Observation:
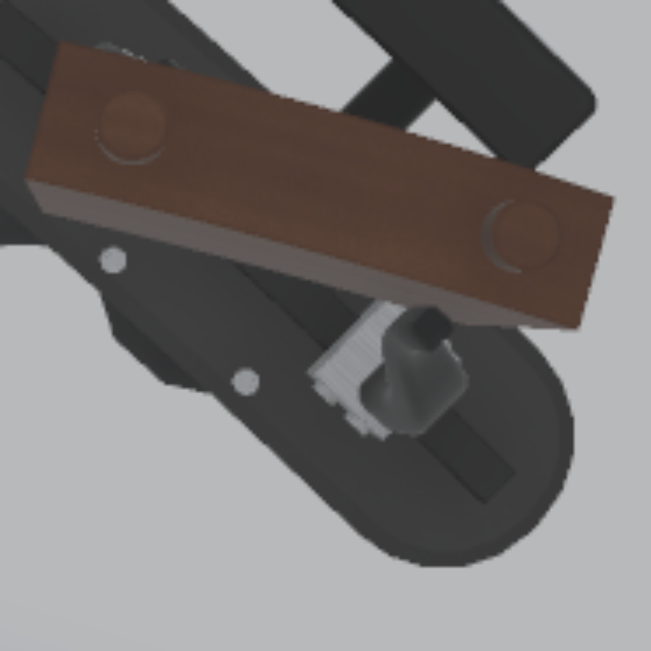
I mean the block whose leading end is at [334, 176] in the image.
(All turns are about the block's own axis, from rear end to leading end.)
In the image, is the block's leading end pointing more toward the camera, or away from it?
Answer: toward
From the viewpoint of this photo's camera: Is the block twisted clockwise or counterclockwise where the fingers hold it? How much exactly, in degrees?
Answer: counterclockwise, 29°
